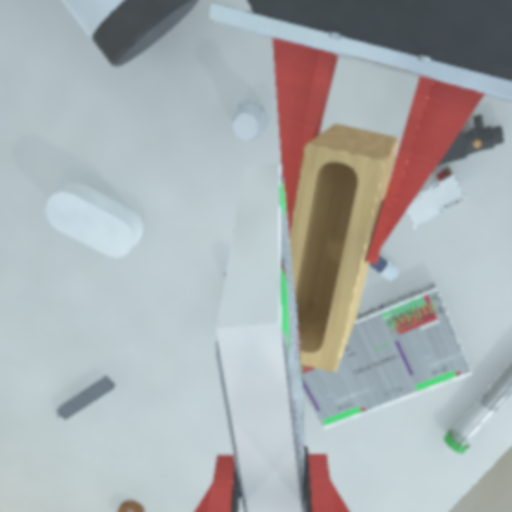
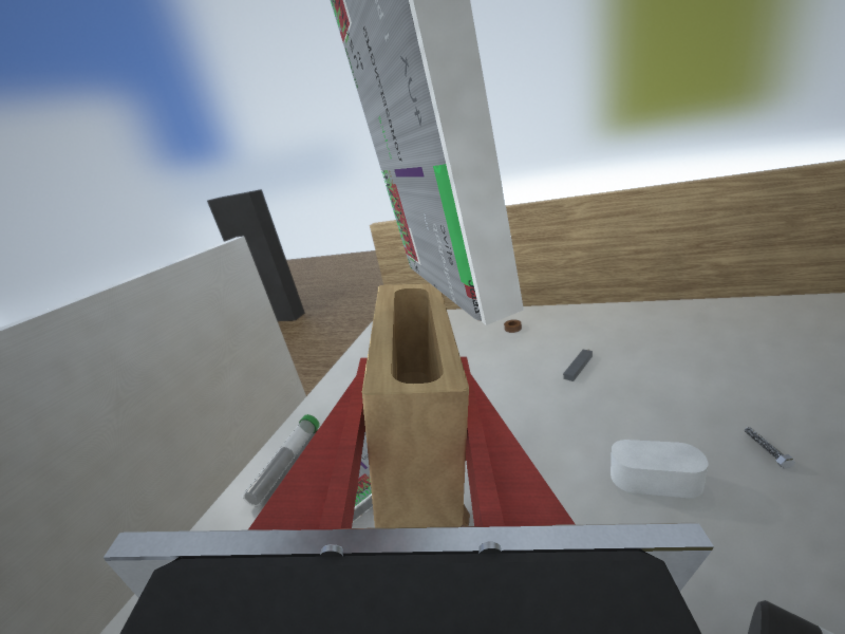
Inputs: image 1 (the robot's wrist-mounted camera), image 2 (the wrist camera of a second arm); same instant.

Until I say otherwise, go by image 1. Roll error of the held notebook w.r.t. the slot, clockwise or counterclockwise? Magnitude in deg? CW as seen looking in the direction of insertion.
counterclockwise, 15 degrees
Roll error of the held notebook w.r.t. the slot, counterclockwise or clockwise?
counterclockwise
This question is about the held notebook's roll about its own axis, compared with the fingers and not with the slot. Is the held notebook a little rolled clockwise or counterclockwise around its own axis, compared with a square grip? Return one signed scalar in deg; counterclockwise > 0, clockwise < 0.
5
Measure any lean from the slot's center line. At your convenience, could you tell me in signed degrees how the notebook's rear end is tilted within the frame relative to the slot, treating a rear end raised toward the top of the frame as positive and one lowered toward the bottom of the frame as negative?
-2°
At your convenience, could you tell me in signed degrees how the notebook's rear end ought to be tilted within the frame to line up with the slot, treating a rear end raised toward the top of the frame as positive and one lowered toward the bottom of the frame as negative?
+2°
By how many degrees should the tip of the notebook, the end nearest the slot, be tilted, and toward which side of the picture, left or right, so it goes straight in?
14° to the right
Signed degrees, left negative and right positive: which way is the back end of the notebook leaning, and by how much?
+14°
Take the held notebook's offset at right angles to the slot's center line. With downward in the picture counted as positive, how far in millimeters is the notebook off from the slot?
-1.9 mm
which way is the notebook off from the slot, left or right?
left
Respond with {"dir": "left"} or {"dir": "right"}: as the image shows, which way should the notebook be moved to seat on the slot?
{"dir": "right"}
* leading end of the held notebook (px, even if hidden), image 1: [274, 270]
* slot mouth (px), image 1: [320, 264]
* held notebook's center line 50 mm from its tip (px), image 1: [273, 329]
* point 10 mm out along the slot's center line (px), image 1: [315, 272]
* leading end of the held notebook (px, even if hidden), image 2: [452, 282]
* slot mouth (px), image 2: [413, 323]
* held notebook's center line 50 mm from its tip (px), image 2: [417, 142]
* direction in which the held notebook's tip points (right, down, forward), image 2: [0.26, 0.87, 0.41]
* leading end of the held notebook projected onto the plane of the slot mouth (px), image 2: [451, 321]
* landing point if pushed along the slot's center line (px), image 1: [284, 257]
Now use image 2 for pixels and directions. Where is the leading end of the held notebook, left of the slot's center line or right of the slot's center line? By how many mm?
right, 15.1 mm
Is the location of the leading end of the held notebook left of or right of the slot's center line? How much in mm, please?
right, 15.1 mm
